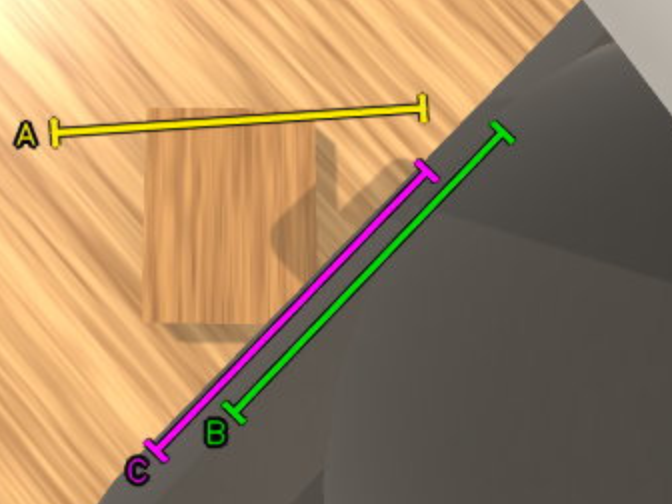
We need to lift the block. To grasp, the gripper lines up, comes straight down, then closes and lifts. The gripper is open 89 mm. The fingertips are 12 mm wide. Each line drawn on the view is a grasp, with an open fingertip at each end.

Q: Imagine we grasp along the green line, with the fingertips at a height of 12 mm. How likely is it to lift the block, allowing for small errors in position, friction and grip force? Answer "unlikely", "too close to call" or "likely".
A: unlikely
